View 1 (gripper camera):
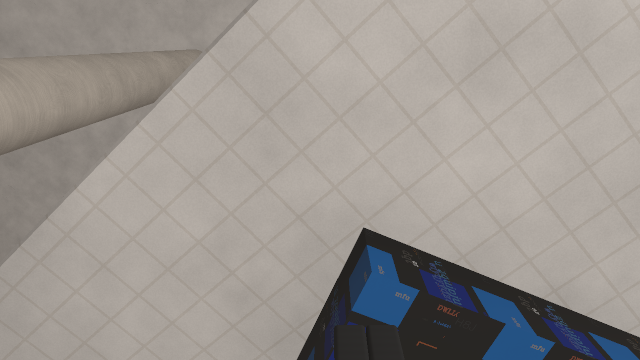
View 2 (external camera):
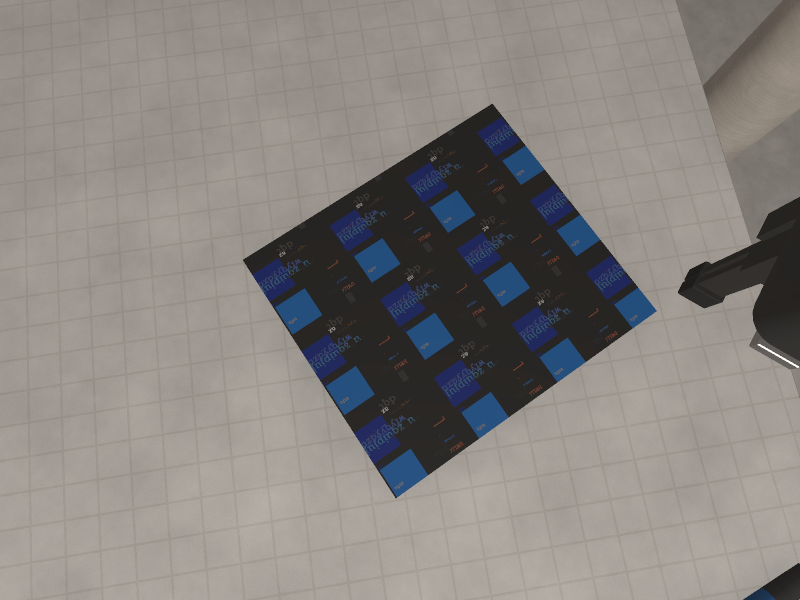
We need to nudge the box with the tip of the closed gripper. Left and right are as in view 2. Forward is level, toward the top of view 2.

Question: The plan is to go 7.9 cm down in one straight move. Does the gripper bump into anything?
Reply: Yes.
